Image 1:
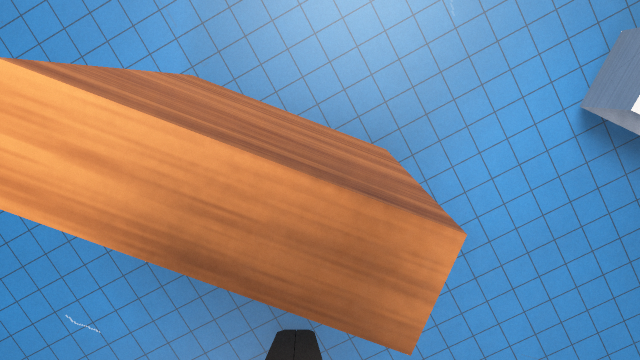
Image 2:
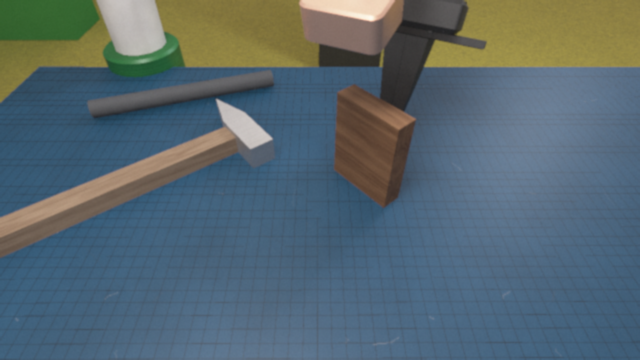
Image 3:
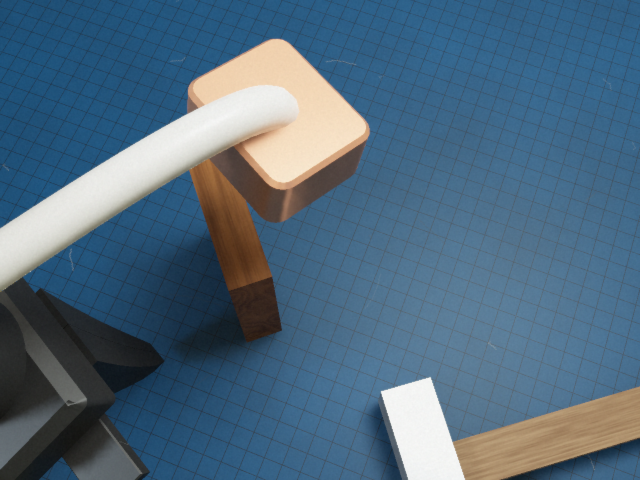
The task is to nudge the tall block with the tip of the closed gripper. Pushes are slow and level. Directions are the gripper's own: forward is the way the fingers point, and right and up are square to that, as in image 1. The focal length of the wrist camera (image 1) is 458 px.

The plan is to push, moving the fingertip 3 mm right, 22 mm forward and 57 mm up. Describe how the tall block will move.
It slides, and turns counterclockwise by about 30° (seen from above).

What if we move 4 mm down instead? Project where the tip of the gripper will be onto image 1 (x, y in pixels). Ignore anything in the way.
(297, 343)

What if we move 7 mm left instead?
(273, 335)
